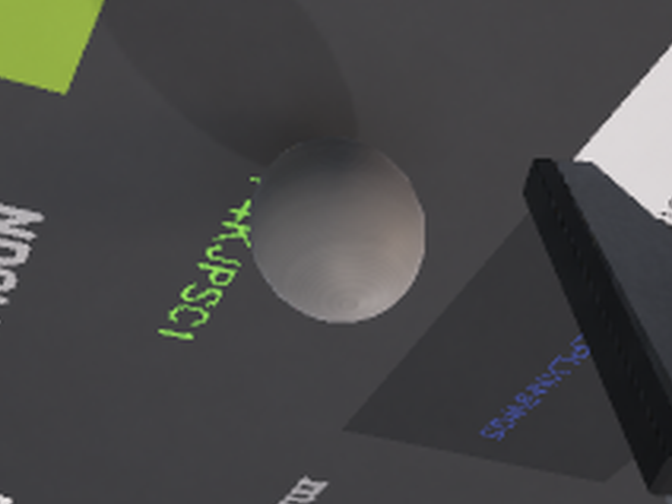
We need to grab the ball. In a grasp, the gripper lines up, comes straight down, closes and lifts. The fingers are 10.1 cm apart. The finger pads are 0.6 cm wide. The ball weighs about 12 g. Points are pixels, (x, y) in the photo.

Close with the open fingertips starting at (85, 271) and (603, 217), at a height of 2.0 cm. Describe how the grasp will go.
It's held firmly, and lifts cleanly.
